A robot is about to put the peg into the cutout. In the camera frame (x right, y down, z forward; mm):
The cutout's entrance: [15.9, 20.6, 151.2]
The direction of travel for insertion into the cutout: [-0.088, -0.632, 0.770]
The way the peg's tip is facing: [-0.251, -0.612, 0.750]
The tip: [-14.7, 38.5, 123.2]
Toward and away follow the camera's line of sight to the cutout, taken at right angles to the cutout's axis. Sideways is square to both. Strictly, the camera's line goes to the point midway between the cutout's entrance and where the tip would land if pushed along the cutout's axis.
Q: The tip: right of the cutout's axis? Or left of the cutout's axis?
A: Left
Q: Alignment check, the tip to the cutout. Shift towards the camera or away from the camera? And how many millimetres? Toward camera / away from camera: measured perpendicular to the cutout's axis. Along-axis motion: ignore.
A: 6.4 mm away
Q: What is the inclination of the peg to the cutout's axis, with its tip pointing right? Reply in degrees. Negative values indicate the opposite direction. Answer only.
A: -9
